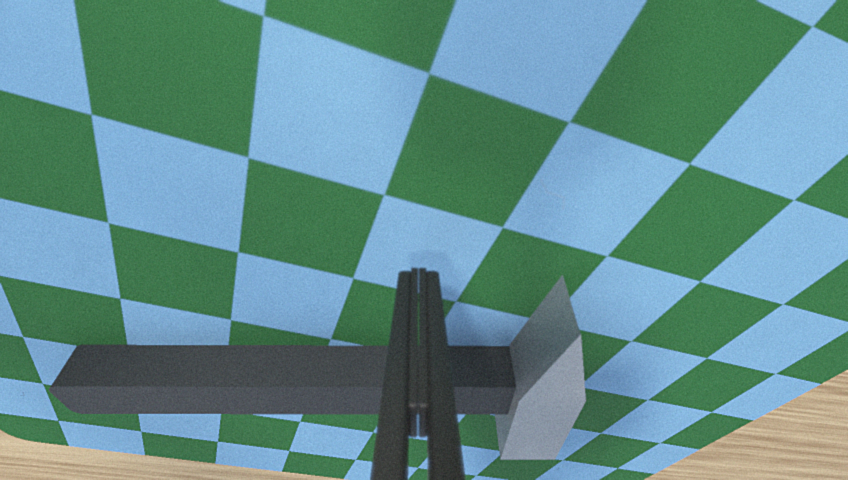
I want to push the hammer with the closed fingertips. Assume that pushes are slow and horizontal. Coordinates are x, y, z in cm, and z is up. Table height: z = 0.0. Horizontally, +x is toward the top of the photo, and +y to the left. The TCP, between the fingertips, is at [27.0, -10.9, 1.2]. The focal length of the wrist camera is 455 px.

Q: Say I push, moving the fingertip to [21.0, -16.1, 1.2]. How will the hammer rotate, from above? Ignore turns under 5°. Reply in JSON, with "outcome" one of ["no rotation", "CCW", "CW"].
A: {"outcome": "CW"}

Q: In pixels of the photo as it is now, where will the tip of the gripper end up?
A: [561, 393]

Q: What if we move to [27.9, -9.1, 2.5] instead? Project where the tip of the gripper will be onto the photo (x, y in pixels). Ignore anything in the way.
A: [342, 299]
